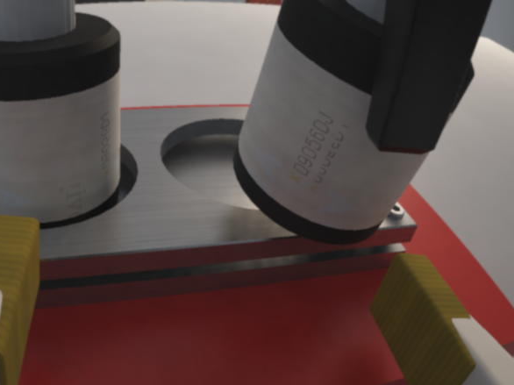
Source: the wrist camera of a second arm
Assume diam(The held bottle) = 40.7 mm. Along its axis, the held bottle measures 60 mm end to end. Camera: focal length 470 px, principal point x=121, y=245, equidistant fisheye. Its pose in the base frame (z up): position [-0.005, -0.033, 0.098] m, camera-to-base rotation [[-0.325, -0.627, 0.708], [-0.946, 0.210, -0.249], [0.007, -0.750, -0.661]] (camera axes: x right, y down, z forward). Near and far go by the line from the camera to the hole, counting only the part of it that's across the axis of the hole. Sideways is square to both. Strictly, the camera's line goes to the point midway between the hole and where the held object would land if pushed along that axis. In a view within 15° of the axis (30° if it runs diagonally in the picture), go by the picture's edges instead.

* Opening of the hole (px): x=247, y=157
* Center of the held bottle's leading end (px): x=308, y=185
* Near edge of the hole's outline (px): x=230, y=205
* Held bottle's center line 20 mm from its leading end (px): x=339, y=122
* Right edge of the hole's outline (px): x=331, y=178
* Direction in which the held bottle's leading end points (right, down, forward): [-0.10, 0.62, 0.78]
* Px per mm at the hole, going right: 3.5
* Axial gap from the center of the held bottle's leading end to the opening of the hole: 5.8 mm
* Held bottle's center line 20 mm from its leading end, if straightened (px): x=327, y=112
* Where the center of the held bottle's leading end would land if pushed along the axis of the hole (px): x=303, y=204

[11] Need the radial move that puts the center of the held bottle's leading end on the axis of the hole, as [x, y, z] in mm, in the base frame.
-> [24.3, 2.2, 0.0]

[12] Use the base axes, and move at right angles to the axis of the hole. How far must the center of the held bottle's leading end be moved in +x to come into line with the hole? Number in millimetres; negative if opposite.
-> 24.3

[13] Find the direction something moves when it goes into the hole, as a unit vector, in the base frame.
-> [0.00, 0.00, -1.00]

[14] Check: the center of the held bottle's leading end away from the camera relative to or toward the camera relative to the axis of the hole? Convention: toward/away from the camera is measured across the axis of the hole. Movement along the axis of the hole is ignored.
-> Toward

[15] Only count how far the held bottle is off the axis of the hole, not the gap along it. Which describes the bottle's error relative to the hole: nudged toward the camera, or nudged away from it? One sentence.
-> It's nudged toward the camera.

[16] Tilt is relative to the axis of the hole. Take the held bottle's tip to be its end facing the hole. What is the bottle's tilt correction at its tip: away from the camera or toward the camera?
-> The tip needs 7° toward the camera.

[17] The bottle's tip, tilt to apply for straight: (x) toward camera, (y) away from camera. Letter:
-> x

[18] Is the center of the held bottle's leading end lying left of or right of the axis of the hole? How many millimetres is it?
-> 17.7 mm right

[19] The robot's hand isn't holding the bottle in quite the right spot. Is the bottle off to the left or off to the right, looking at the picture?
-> It's off to the right.

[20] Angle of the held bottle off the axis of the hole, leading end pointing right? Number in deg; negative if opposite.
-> -9

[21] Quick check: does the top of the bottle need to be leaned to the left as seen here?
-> Yes.
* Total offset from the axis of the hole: 24.4 mm
